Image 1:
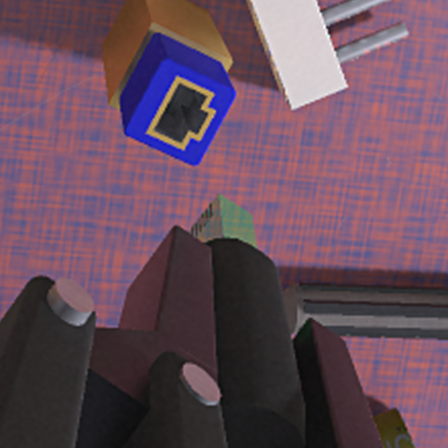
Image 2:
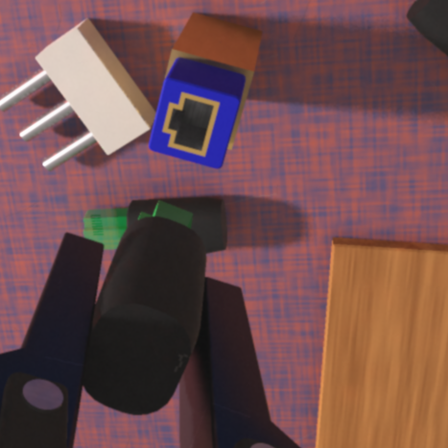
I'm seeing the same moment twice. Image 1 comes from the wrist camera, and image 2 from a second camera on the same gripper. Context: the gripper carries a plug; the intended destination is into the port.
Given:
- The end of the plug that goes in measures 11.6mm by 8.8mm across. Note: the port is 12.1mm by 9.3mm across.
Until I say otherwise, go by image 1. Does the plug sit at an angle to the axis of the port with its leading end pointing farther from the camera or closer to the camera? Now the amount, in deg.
closer, 3 deg
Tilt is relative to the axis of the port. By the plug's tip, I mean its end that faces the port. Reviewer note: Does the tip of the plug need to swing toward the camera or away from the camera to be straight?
The tip needs to swing 3° away from the camera.
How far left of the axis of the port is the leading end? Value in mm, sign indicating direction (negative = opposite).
0.3
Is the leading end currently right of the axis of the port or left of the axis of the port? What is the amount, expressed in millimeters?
left, 0.3 mm
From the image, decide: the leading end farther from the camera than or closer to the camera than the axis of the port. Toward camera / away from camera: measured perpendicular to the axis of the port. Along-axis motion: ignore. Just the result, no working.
closer
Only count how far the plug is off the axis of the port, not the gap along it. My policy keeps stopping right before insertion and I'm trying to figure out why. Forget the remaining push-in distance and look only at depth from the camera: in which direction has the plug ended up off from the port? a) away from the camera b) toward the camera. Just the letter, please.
b
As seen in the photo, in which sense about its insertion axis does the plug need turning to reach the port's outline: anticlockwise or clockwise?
anticlockwise
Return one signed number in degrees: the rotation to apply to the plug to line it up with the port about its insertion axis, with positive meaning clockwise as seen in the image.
-7
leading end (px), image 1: [213, 229]
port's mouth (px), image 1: [180, 113]
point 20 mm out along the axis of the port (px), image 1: [192, 153]
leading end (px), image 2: [164, 233]
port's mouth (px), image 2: [193, 124]
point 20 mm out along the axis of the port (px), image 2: [182, 156]
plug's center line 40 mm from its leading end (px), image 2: [139, 340]
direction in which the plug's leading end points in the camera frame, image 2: [0.07, -0.28, 0.96]
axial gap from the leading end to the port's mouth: 52.9 mm
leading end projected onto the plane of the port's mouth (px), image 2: [199, 132]
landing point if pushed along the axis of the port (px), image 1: [176, 104]
